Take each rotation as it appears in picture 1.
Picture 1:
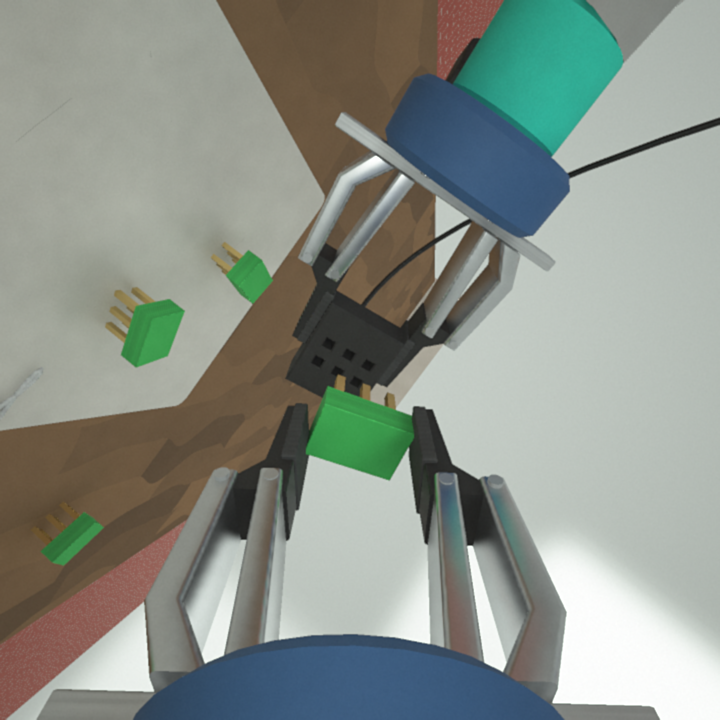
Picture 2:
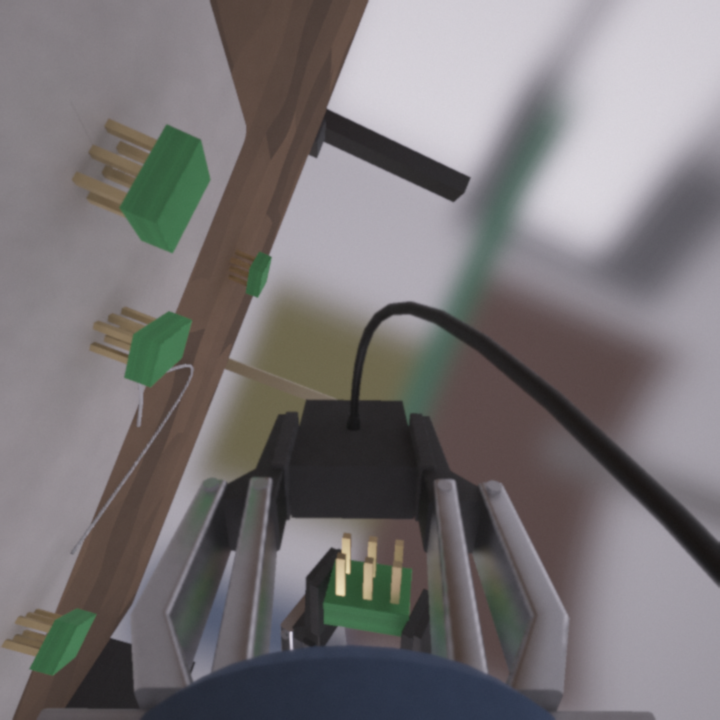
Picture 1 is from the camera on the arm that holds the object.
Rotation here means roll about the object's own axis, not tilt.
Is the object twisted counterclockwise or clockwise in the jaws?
Clockwise
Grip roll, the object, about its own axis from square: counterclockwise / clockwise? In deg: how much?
Clockwise, 20.6°
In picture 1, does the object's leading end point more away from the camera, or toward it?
Away
